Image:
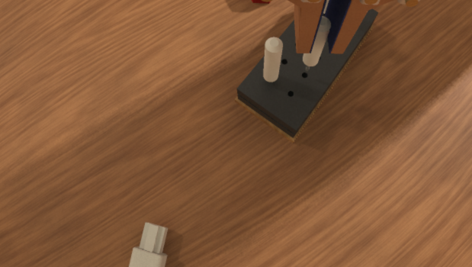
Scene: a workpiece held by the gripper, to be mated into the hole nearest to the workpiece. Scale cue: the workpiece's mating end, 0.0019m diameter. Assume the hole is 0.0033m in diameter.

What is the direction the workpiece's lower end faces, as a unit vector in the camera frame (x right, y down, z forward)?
[0.00, 0.39, 0.92]
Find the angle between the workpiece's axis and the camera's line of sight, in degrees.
26
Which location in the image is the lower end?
(306,71)
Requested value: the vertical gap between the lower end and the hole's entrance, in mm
6.2
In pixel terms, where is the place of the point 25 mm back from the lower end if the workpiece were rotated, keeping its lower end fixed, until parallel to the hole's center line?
(313,50)
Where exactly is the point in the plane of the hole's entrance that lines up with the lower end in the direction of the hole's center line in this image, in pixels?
(305,76)
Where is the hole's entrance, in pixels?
(304,75)
